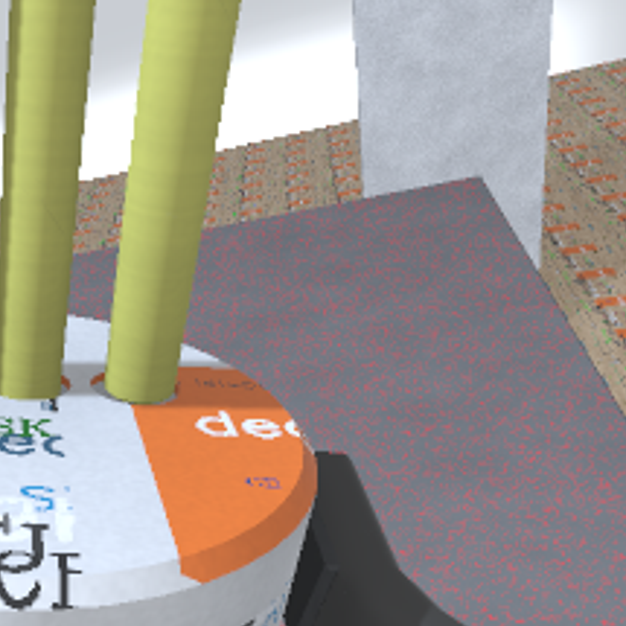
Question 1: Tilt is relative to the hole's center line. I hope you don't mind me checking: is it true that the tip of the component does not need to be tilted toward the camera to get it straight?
No

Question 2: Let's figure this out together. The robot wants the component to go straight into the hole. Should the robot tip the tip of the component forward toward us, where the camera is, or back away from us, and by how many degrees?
Forward toward us, 5.9 degrees.

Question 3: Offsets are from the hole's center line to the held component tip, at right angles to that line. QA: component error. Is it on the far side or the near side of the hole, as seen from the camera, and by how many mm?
Near side, 1.6 mm
